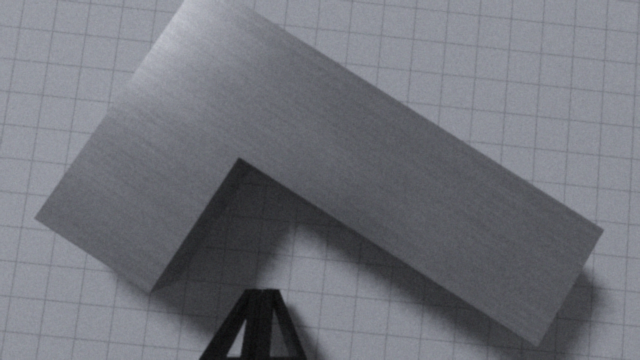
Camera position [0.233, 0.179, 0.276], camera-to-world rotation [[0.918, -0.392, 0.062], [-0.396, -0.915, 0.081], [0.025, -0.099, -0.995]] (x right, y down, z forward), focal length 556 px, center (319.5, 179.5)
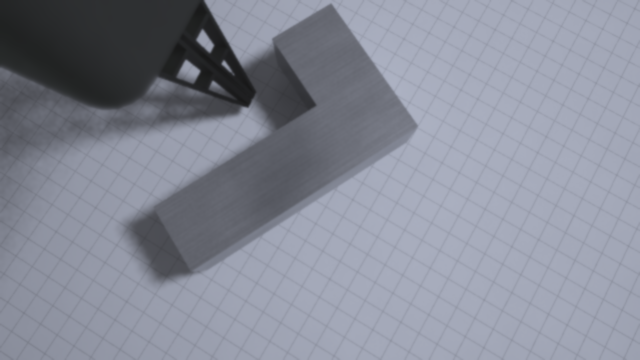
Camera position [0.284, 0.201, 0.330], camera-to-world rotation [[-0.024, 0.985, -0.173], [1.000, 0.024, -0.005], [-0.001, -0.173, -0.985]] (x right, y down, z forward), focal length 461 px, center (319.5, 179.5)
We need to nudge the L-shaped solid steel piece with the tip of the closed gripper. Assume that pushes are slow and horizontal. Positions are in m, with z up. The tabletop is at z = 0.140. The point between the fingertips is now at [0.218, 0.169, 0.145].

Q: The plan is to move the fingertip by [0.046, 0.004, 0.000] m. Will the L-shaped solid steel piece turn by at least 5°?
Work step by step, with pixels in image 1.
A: The push goes from [262, 297] to [436, 202].
In image 1, it goes mostly right.
The center of mass is at [308, 171].
The push's line passes below the center of mass.
Pushing right, below the center of mass, turns it counterclockwise.
Answer: Yes.

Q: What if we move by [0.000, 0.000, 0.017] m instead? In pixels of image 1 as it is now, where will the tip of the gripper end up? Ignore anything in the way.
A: [256, 306]
